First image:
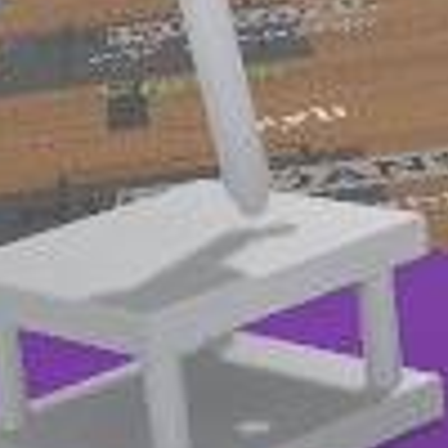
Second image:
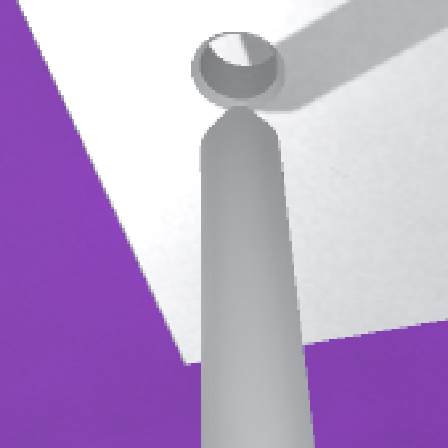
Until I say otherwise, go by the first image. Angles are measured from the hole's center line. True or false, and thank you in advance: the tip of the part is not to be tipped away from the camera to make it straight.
True
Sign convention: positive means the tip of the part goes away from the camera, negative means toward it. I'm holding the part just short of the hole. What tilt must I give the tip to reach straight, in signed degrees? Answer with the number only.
-4
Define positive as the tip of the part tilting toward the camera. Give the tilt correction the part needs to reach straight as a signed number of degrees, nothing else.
4
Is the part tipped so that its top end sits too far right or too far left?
left
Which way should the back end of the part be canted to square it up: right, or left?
It should be canted right.
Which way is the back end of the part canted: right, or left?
It's canted left.
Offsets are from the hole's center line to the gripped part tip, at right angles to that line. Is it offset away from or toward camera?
Away
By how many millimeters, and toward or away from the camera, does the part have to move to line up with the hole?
3.0 mm toward the camera.
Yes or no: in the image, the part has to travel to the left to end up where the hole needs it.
No
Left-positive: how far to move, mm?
-1.5 mm
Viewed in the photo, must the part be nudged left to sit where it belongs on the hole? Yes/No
No
